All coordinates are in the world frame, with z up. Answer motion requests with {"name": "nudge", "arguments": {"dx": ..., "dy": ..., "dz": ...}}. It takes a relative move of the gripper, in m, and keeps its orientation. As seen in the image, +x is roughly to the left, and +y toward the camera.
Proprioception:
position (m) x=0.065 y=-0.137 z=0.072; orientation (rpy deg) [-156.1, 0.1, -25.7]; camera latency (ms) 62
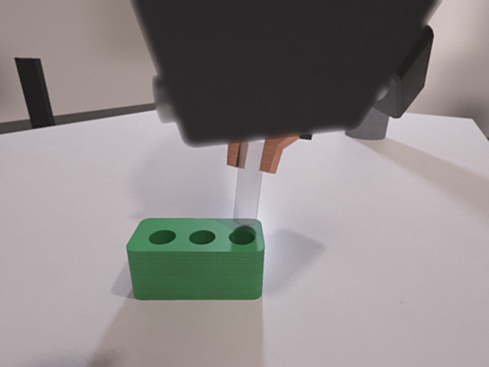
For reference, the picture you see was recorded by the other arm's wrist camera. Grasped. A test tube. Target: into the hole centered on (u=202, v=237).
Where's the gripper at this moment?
x=0.065 y=-0.137 z=0.072
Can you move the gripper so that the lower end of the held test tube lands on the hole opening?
{"name": "nudge", "arguments": {"dx": 0.026, "dy": 0.012, "dz": -0.004}}
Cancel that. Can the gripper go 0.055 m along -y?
{"name": "nudge", "arguments": {"dx": 0.000, "dy": -0.055, "dz": 0.000}}
